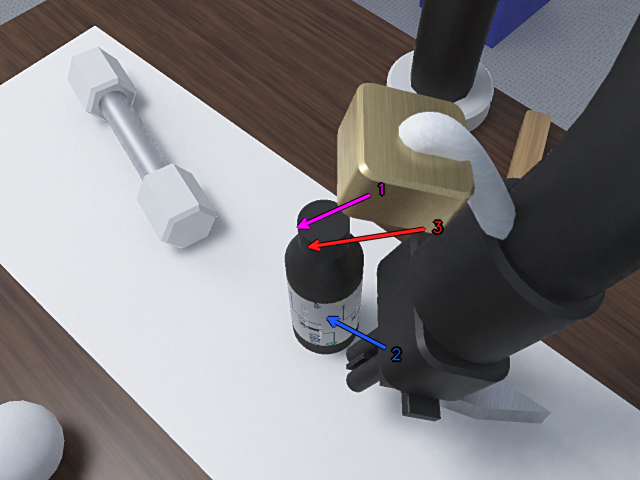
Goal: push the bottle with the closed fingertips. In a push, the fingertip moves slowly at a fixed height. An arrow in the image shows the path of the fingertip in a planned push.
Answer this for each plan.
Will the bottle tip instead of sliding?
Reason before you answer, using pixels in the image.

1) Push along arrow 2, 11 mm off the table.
Center of mass: [324, 285]
Path: [384, 347] to [328, 318]
The push is 11 mm up, and the edge of the base is 23 mm past the center of mass.
Tipping takes table friction over about 2.1, and most tables have less.
Answer: No.
